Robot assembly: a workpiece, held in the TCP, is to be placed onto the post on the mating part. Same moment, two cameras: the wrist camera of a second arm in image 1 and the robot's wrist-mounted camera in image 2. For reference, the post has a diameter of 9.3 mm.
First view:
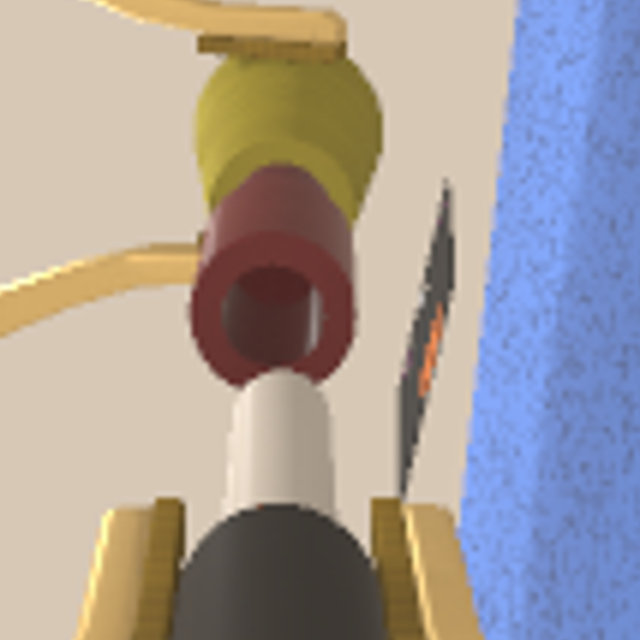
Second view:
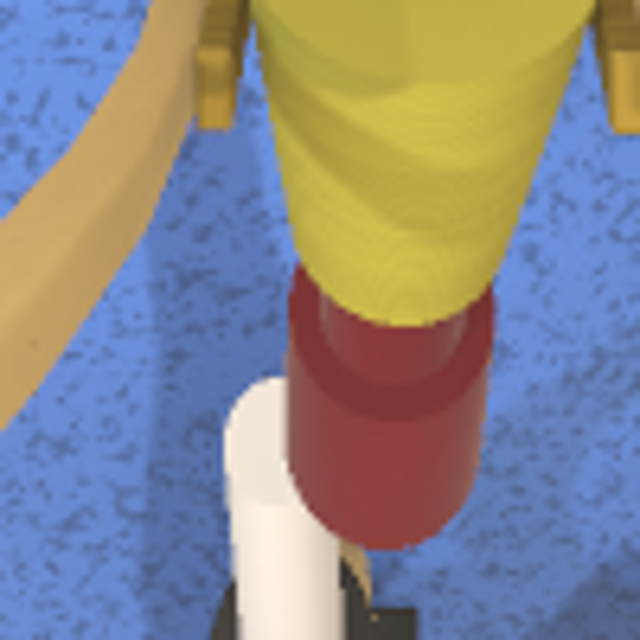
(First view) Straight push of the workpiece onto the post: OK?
Not yet. Swing the workpiece's rear end 4° farther from the camera, pivoting on its leading end. Move the workpiece 1.1 mm right and 8.7 mm farther from the camera. Then push it straight on.
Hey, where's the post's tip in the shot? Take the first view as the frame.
[282, 419]
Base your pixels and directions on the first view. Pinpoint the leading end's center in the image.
[272, 315]
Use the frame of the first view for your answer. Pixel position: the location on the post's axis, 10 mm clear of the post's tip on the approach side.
[282, 376]
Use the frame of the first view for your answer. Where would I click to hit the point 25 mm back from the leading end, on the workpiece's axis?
[280, 220]
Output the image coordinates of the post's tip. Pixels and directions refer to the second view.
[278, 439]
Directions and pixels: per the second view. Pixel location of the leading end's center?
[382, 432]
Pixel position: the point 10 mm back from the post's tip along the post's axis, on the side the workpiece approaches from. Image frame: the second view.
[274, 366]
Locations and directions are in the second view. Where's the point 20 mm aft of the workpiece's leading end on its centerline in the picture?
[394, 272]
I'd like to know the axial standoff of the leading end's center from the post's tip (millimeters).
2.8
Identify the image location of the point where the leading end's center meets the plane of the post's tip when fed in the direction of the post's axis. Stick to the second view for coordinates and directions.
[382, 452]
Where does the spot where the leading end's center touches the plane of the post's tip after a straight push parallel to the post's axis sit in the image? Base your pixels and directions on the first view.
[272, 326]
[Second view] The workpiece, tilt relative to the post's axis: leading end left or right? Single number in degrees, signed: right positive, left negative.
-4
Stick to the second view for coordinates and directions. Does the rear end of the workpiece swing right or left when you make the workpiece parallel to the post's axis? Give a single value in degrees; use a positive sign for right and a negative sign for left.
-4
